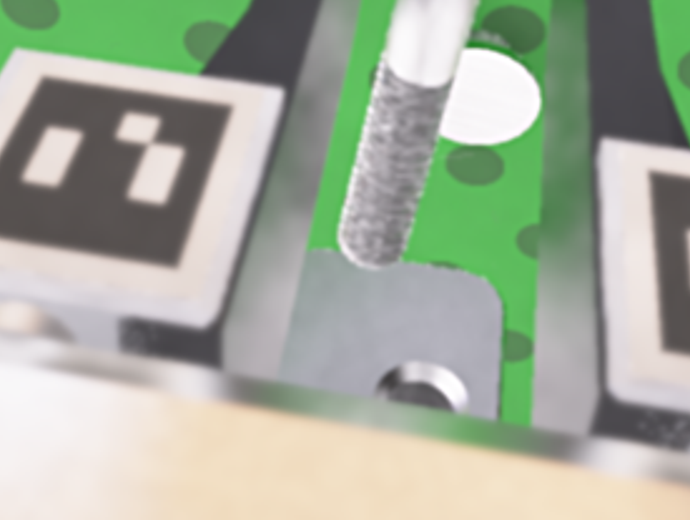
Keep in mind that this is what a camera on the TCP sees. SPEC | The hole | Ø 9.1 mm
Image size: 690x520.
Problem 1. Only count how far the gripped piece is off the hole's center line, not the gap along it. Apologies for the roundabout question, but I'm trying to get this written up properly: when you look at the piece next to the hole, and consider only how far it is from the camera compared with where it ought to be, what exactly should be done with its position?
Move it closer to the camera

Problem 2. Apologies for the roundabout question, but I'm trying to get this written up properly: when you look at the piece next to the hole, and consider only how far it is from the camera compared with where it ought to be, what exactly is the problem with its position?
It's too far from the camera

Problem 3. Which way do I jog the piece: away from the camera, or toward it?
toward

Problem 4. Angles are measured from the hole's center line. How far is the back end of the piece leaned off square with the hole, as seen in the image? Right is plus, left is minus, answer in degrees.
7°

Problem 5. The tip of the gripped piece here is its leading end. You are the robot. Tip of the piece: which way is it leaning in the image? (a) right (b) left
b

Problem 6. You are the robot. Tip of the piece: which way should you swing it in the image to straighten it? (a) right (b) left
a

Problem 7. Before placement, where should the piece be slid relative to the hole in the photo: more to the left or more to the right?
It should be slid more to the right.

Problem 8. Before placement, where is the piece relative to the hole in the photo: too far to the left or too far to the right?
It's too far to the left.

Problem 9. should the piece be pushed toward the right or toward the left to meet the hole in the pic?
toward the right
